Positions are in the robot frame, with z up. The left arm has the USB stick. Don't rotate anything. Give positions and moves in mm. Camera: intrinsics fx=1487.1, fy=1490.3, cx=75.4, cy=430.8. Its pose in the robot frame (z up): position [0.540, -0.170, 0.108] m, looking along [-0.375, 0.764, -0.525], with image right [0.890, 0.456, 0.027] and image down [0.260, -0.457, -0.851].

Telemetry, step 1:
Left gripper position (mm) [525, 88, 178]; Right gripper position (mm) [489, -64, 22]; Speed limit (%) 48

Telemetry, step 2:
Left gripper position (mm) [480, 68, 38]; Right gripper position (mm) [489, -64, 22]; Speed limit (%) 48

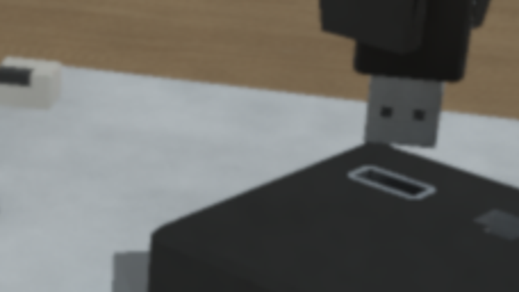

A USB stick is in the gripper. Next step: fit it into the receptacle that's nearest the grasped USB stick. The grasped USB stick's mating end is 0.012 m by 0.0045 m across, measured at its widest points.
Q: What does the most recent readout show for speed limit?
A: 48%

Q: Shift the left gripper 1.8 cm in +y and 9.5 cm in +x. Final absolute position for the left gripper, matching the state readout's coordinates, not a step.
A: [575, 86, 38]

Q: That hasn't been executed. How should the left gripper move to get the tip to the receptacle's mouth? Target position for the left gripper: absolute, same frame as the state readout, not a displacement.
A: [479, 72, 29]
